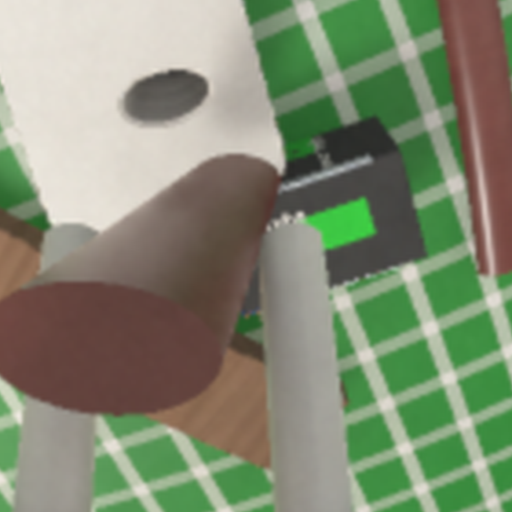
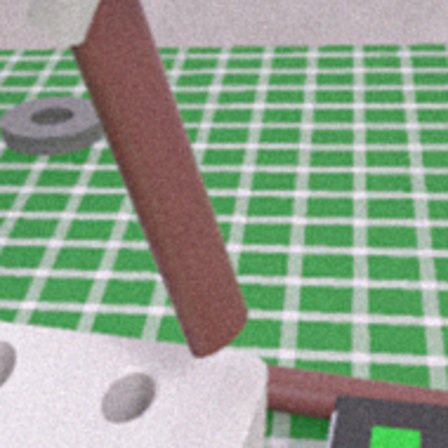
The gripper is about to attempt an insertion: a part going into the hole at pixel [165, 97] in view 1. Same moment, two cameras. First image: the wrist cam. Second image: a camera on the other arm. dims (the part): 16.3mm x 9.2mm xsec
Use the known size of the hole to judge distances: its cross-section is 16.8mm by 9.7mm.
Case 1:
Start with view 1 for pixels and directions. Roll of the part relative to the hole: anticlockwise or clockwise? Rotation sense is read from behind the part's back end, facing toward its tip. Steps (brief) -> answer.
Across its tip, its midline runs from (192, 177) to (280, 180)
Matched to the hole, that would run from (194, 189) to (279, 167)
So it's rolled about 16° clockwise
Final answer: clockwise
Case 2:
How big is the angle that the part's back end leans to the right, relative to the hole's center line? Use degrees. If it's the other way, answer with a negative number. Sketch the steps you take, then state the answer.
Tip at (236, 178)
50 mm back along its center line: (201, 222)
If it were straight, that would be at (259, 322)
The difference has a component of 52.9 px to the left
At about 8.0 px/mm, that's 52.9 / 8.0 = 6.6 mm
Its back end leans asin(6.6 / 50) = 8° that way, so its tip points to the right
Final answer: -8
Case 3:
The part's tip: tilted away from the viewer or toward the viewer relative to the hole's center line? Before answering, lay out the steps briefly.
Tip at (236, 178)
50 mm back along its center line: (201, 222)
If it were straight, that would be at (259, 322)
The difference has a component of 94.5 px toward the viewer
At about 6.97 px/mm, that's 94.5 / 6.97 = 13.6 mm
Its back end leans asin(13.6 / 50) = 16° that way, so its tip points away from the viewer
Final answer: away
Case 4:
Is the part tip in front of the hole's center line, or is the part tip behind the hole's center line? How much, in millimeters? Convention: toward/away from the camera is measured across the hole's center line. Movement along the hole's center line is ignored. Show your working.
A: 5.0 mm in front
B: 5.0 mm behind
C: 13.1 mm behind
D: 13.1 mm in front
View 1: tip at (236, 178), hole at (165, 97)
View 2: tip at (219, 331), hole at (128, 393)
Let g be the gap along the axis, d the offset away from view 1's camera, and s the offset to the right in view 1
s ≈ 12.2 mm
In view 1 it looks 13.8 mm out along the axis: 0.28 g + 0.95 d - 0.13 s = 13.8
In view 2 it looks 10.5 mm out along the axis: 0.81 g - 0.31 d + 0.5 s = 10.5
Solving: g = 10.5 mm, d = 13.1 mm
Final answer: C
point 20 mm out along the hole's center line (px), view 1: (163, 131)
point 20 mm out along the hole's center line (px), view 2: (122, 303)
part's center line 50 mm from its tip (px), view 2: (125, 77)
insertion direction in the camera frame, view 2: [0.08, 0.77, 0.64]
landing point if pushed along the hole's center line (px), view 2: (219, 377)
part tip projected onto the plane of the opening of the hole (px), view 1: (233, 158)
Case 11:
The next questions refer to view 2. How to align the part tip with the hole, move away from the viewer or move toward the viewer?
toward
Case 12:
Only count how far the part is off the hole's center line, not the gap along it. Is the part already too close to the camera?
No
